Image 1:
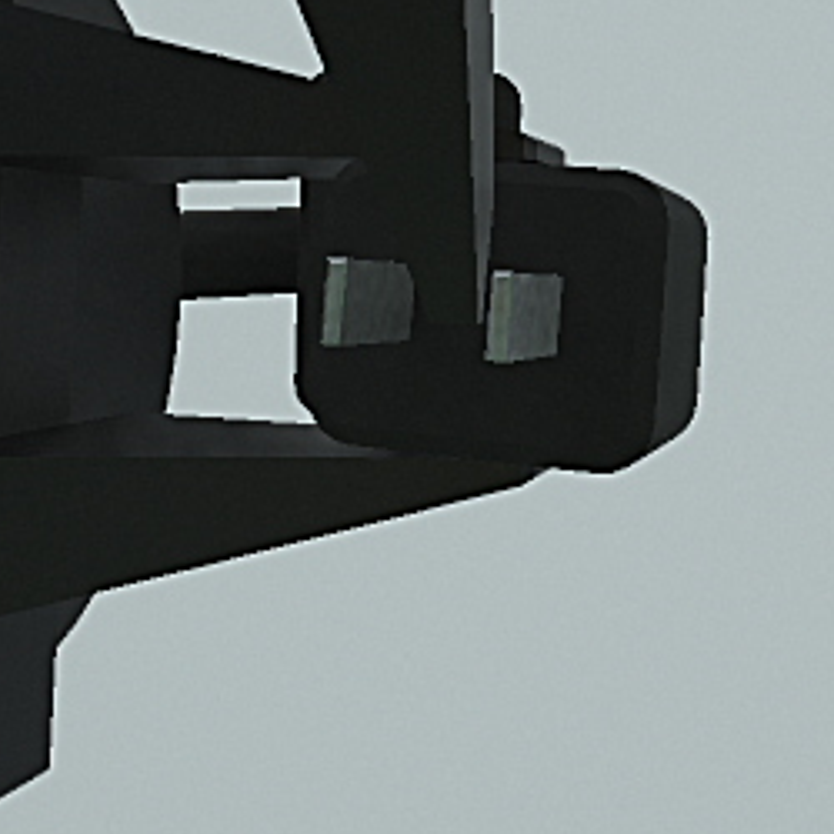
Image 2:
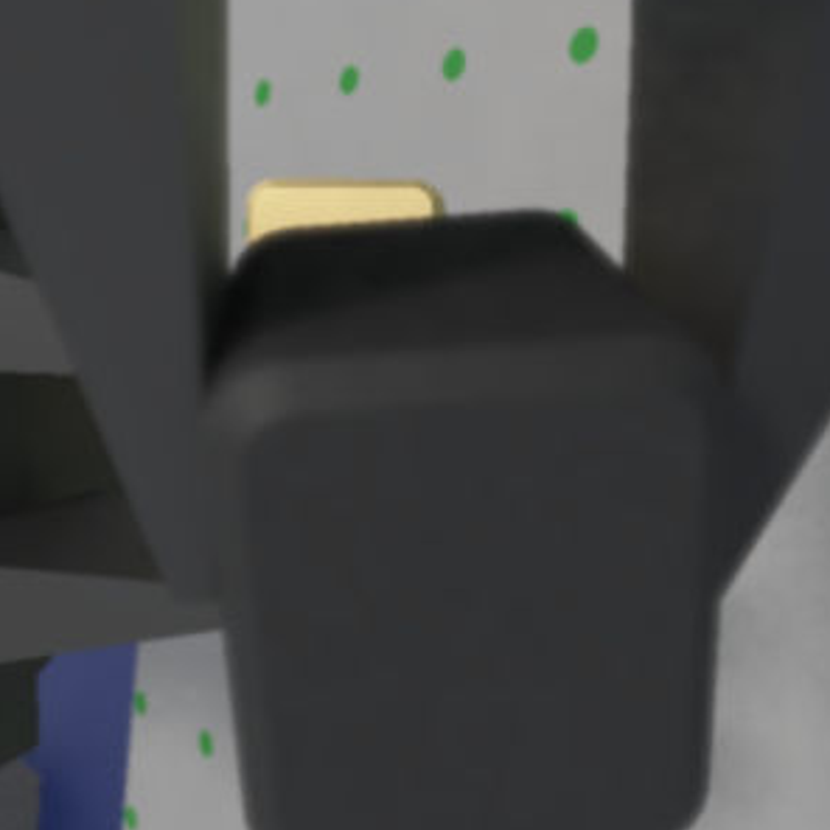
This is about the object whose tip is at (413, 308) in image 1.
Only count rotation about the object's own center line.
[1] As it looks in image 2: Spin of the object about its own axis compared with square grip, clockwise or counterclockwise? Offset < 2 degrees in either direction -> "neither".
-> Counterclockwise
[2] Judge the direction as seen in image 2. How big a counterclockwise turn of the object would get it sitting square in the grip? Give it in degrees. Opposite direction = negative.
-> -4
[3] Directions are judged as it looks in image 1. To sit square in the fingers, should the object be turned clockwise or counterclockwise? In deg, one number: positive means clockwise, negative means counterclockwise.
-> -4
